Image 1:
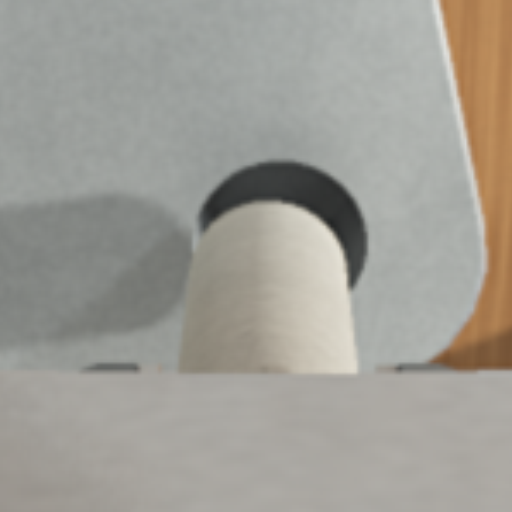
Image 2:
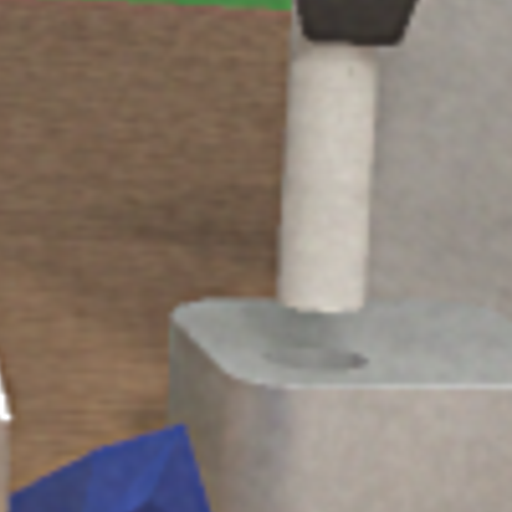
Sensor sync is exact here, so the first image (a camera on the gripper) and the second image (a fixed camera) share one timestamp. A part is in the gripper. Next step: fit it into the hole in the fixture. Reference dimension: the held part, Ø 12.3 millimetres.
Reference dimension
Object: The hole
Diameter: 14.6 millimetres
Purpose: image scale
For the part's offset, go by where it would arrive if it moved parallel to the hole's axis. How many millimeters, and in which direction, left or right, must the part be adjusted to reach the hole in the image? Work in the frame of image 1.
1.0 mm, right
